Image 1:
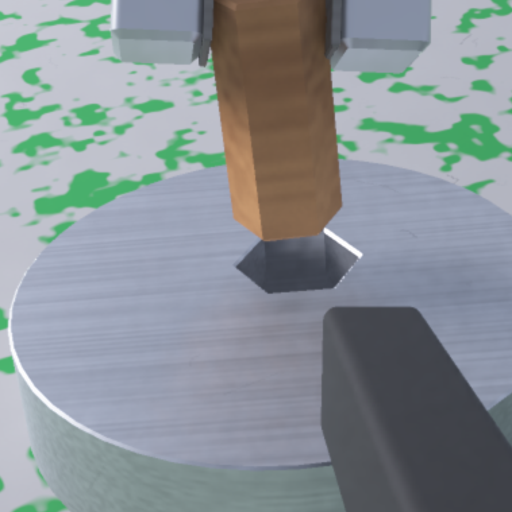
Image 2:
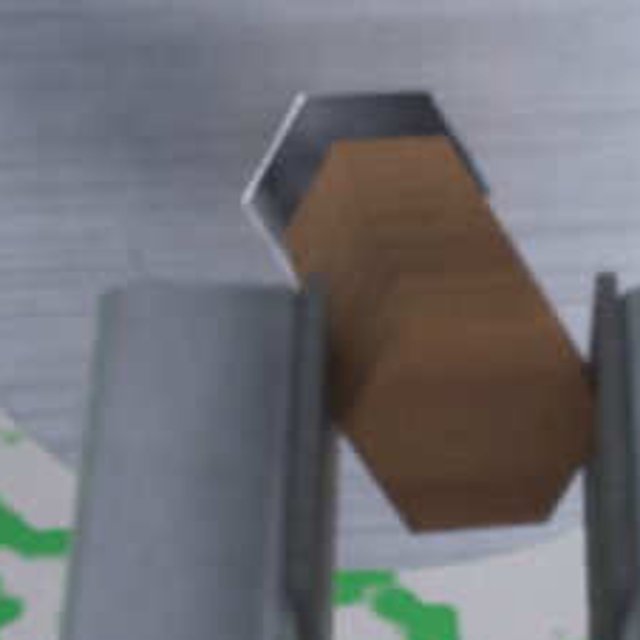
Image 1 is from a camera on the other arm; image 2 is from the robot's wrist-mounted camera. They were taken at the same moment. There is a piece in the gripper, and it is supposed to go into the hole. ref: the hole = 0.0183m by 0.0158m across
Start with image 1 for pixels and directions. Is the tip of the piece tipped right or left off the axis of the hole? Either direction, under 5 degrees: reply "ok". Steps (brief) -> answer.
Tip at (288, 216)
30 mm back along its center line: (267, 22)
If it were straight, that would be at (275, 22)
The difference has a component of 7.9 px left
At about 7.57 px/mm, that's 7.9 / 7.57 = 1.0 mm
Its back end leans asin(1.0 / 30) = 2° that way, so its tip points right
So: ok

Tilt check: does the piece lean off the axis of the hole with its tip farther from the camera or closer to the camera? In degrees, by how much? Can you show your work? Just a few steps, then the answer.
Tip at (288, 216)
30 mm back along its center line: (267, 22)
If it were straight, that would be at (275, 22)
The difference has a component of 0.2 px farther from the camera
At about 2.93 px/mm, that's 0.2 / 2.93 = 0.1 mm
Its back end leans asin(0.1 / 30) = 0° that way
So: 0 degrees
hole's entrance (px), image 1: (297, 259)
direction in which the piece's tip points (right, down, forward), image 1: [0.13, 0.85, 0.52]
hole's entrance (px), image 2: (368, 197)
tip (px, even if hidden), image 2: (391, 228)
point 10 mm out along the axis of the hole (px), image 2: (382, 238)
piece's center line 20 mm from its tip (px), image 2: (436, 326)
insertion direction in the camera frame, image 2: [-0.14, -0.38, 0.91]
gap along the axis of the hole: 7.6 mm
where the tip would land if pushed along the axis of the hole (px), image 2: (380, 197)
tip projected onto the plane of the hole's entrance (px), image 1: (291, 260)

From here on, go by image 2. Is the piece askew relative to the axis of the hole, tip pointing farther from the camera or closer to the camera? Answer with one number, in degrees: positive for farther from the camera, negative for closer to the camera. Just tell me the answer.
-1
